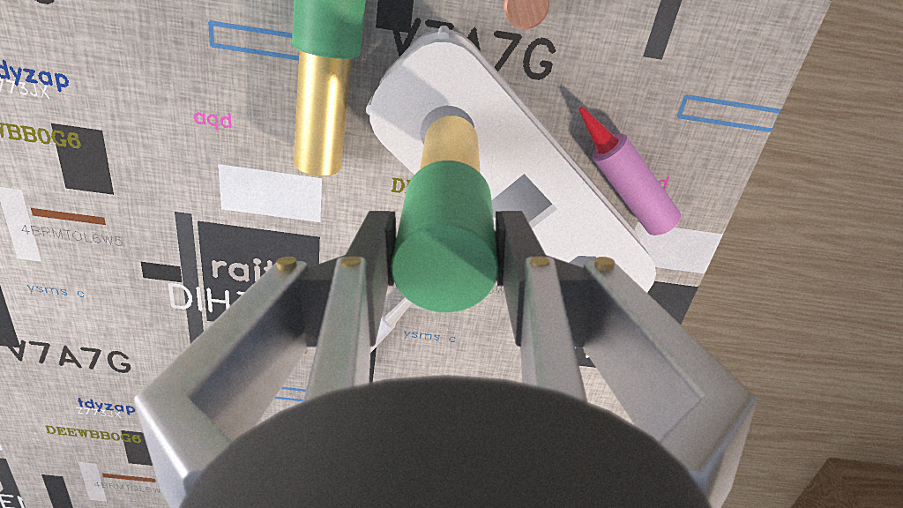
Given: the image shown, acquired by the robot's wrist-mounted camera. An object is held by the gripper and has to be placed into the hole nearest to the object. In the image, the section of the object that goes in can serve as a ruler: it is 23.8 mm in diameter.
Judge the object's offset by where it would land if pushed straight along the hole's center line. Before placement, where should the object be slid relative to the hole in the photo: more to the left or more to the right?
It should be slid more to the left.
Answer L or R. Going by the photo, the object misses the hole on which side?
R
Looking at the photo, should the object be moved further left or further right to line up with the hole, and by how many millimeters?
Further left, 1.8 mm
